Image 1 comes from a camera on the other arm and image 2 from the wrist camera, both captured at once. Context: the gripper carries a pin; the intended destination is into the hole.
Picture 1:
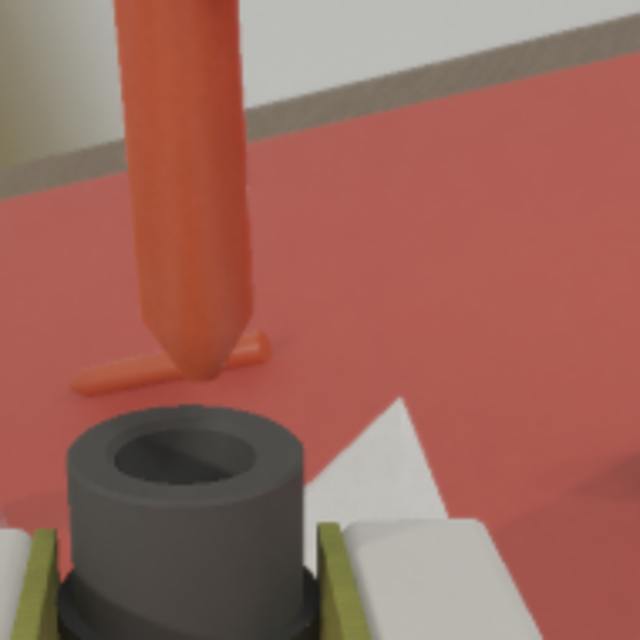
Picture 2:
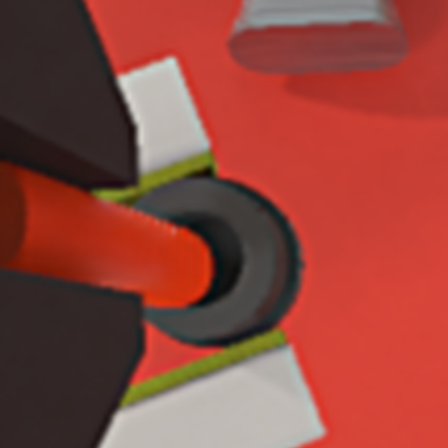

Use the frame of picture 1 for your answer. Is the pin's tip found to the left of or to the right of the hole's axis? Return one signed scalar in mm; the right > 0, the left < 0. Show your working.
Tip at (202, 374), hole at (185, 449)
Gap along the axis ≈ 6.8 mm
Pushed straight in, it lands at (203, 453)
Its miss has a component of 18.1 px to the right
Scale that way ≈ 12.36 px/mm
Offset = 18.1 / 12.36 = 1.5 mm
Final answer: 1.5
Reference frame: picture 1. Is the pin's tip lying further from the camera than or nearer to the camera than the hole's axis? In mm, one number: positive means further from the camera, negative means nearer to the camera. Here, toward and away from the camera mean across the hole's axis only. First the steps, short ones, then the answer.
Tip at (202, 374), hole at (185, 449)
Gap along the axis ≈ 6.8 mm
Pushed straight in, it lands at (203, 453)
Its miss has a component of 3.8 px nearer to the camera
Scale that way ≈ 5.15 px/mm
Offset = 3.8 / 5.15 = 0.7 mm
Final answer: -0.7
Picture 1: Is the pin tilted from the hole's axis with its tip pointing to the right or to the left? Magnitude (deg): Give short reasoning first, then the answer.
Tip at (202, 374)
20 mm back along its center line: (184, 125)
If it were straight, that would be at (197, 121)
The difference has a component of 12.8 px to the left
At about 13.65 px/mm, that's 12.8 / 13.65 = 0.9 mm
Its tail end leans asin(0.9 / 20) = 3° that way, so its tip points to the right
Final answer: Right, 3°
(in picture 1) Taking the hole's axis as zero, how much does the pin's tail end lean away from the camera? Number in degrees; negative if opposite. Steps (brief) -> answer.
If it were straight, the pin would be seen about 68° from end-on
It's seen about 65° from end-on
Its tail end leans 68 - 65 = 3° nearer to the camera, so its tip points further from the camera
Final answer: -3
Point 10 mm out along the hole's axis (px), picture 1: (182, 333)
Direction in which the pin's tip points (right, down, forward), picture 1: [0.06, 0.86, 0.51]
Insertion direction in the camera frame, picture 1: [0.02, 0.89, 0.46]
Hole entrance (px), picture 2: (194, 258)
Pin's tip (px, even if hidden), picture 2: (183, 270)
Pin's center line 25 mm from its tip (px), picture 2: (121, 255)
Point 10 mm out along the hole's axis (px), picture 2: (180, 255)
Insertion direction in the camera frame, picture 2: [0.05, -0.03, 1.00]
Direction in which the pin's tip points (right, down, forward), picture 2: [0.11, 0.00, 0.99]
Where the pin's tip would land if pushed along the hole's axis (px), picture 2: (193, 272)
